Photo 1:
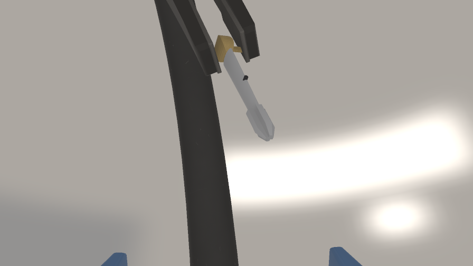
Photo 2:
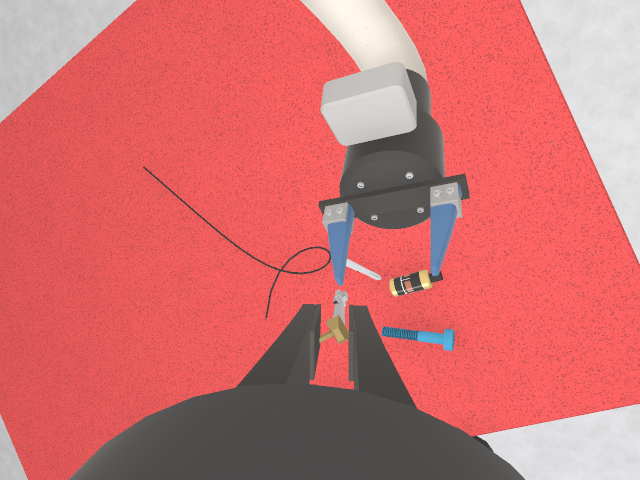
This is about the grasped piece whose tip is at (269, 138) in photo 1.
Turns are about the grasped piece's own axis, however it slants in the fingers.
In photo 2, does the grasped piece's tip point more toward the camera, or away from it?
away

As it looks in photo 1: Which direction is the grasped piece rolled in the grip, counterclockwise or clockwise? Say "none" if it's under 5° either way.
clockwise
